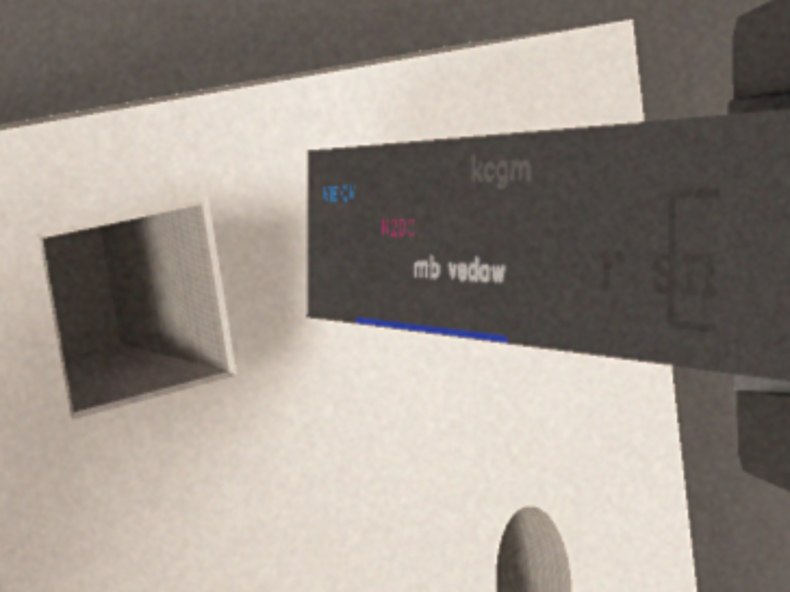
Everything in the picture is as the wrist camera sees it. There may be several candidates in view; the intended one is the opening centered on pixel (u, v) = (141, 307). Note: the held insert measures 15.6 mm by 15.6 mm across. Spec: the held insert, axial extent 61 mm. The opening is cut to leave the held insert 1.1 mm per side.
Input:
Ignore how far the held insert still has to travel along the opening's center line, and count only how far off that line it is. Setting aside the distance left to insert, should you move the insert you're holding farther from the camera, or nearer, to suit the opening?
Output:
Nearer

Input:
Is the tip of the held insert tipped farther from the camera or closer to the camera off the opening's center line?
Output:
farther

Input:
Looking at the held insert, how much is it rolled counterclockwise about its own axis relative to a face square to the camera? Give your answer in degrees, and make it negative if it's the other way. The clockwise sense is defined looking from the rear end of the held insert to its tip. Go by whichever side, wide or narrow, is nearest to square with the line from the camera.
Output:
2

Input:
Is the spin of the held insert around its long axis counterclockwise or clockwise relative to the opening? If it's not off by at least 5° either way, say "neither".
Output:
clockwise

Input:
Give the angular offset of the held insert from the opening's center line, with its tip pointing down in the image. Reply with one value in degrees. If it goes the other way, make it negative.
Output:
1

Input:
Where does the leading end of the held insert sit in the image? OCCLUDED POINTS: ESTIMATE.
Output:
(375, 233)

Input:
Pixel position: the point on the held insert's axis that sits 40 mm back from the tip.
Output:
(676, 239)

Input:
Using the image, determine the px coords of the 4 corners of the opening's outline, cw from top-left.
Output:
(44, 238), (204, 204), (231, 371), (75, 413)

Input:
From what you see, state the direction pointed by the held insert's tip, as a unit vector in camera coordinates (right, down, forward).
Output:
[-0.41, -0.05, 0.91]

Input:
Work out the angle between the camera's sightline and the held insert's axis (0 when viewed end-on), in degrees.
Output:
32°

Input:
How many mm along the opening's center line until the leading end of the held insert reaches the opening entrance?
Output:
16.4 mm

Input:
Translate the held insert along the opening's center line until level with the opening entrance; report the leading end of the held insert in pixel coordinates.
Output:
(290, 228)

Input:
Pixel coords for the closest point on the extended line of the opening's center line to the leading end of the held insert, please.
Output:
(214, 321)
